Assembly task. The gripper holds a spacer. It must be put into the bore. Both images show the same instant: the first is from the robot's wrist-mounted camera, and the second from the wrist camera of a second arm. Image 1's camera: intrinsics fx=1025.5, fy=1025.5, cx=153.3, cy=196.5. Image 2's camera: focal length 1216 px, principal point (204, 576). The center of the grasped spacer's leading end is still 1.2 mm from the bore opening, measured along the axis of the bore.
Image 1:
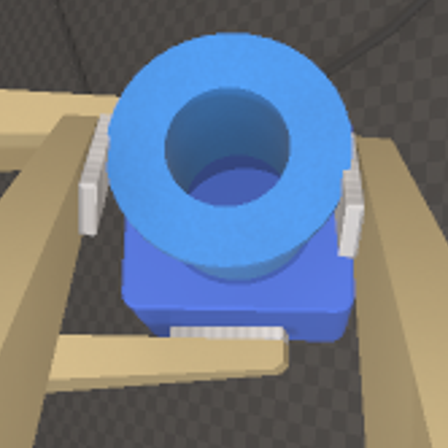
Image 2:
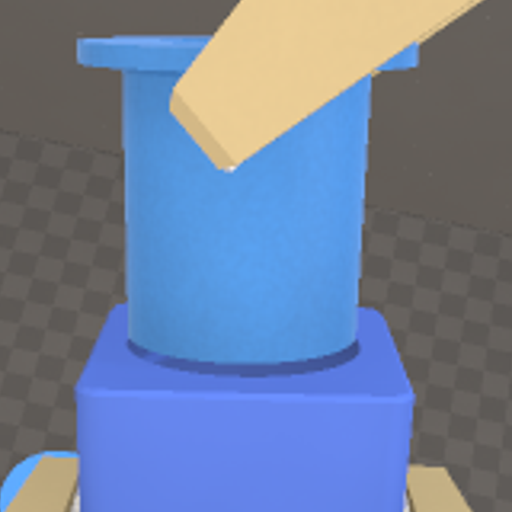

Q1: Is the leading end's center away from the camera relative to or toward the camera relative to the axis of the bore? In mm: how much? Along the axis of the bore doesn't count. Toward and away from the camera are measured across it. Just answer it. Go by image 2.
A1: 0.0 mm
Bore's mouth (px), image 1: (238, 208)
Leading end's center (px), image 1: (237, 204)
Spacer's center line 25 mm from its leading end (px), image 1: (228, 156)
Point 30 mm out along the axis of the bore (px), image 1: (226, 150)
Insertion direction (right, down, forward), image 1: [0.13, 0.27, 0.95]
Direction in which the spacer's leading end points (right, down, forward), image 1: [0.13, 0.28, 0.95]
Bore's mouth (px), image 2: (243, 343)
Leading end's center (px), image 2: (241, 332)
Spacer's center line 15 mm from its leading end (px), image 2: (244, 191)
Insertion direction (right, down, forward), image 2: [-0.01, 0.90, 0.43]
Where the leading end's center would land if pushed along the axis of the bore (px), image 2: (241, 343)
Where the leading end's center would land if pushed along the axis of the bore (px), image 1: (238, 206)
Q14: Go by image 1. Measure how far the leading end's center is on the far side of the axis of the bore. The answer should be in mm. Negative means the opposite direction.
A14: 0.2
